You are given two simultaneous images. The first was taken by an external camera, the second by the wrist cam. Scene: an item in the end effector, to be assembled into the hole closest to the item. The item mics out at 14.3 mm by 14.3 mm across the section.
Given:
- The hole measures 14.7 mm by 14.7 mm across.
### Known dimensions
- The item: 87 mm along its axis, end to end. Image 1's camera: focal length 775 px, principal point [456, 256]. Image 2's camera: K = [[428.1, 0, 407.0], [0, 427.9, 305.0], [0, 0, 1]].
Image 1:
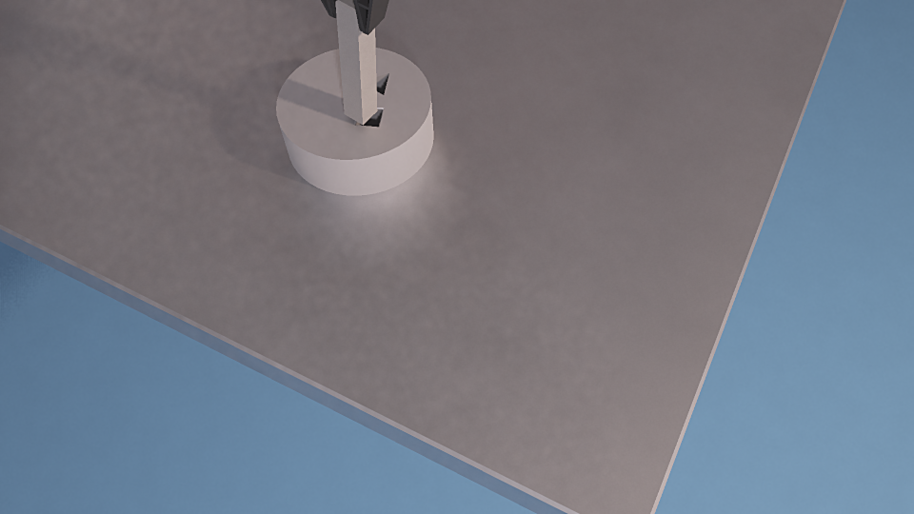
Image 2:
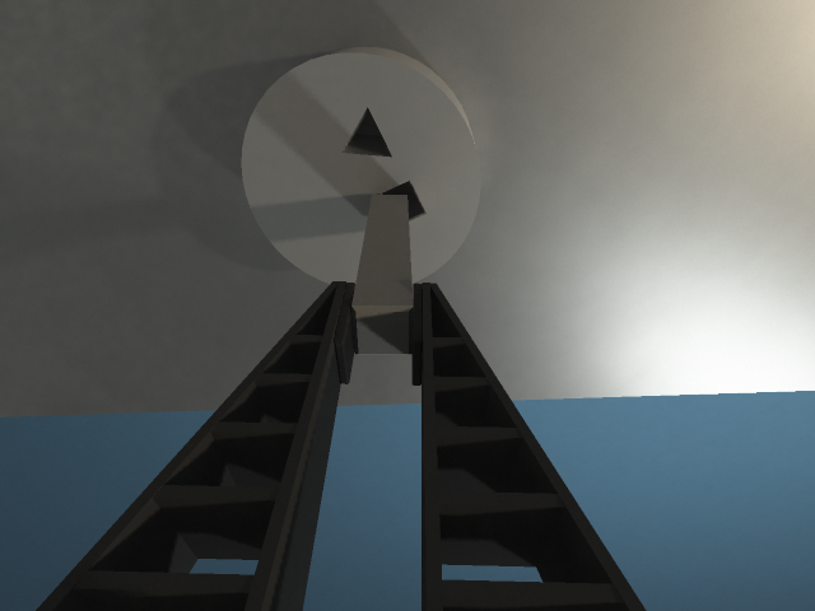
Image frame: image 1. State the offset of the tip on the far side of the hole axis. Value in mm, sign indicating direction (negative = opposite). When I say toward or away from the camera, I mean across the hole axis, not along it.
1.4
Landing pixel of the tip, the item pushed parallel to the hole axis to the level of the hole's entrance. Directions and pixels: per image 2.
[390, 209]
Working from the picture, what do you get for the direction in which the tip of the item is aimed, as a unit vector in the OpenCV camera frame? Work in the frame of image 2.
[-0.02, -0.52, 0.85]
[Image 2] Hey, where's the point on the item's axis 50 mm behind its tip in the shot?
[386, 265]
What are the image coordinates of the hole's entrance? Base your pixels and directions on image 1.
[369, 116]
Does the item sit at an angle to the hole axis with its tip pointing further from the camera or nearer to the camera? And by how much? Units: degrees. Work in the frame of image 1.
further, 1°
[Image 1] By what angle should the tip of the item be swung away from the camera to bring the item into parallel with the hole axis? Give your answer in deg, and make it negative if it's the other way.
-1
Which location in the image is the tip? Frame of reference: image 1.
[360, 113]
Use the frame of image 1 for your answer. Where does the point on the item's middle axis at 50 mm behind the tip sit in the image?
[357, 52]
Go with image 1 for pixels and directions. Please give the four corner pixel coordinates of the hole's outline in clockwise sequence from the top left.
[359, 106], [383, 108], [378, 126], [354, 124]
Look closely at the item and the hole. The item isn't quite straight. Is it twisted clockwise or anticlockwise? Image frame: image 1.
clockwise
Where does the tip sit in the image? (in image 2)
[390, 211]
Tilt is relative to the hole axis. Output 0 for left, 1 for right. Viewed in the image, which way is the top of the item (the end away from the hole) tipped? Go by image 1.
1
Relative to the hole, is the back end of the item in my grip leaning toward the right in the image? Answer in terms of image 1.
Yes
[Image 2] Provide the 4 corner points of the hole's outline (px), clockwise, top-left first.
[376, 196], [408, 181], [424, 212], [393, 226]
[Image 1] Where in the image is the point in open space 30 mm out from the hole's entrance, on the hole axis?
[363, 80]
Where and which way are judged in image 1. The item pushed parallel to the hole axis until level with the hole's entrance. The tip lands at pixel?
[361, 115]
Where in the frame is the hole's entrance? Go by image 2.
[400, 204]
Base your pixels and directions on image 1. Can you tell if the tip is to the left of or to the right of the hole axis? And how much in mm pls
left, 4.7 mm
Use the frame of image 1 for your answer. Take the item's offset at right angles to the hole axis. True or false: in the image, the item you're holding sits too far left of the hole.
True
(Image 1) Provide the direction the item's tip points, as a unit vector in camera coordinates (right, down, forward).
[-0.07, 0.53, 0.84]
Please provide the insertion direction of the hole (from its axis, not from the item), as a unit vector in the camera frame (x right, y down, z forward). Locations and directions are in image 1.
[0.02, 0.54, 0.84]
